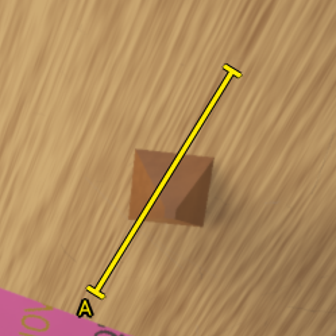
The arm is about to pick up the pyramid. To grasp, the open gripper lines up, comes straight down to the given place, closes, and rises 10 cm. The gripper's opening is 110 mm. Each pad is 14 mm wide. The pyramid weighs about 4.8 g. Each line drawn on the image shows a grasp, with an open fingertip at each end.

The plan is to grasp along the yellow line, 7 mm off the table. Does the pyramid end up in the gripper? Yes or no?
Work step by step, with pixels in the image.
Open fingertips: (95, 292) and (232, 71)
Way in: clear.
The fingers overlap it by 13 mm from their tips.
They meet a corner or a slope.
That's too steep for friction to hold.
Answer: No
